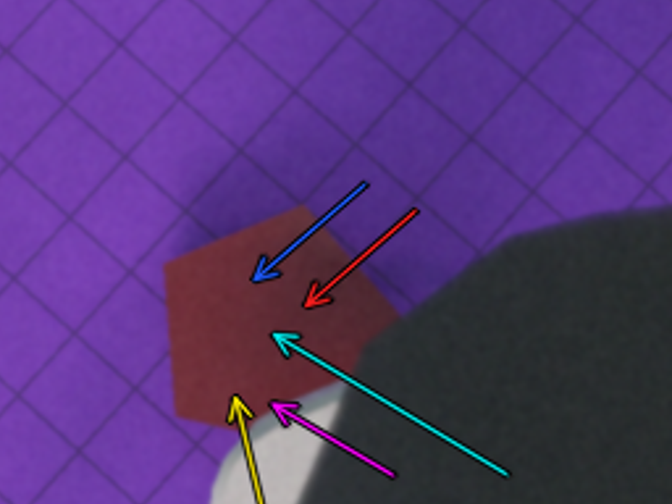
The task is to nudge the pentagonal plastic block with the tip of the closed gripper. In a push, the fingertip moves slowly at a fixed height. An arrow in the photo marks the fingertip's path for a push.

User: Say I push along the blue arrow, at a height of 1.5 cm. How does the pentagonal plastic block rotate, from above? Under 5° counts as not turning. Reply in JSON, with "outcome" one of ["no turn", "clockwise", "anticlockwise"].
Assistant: {"outcome": "anticlockwise"}
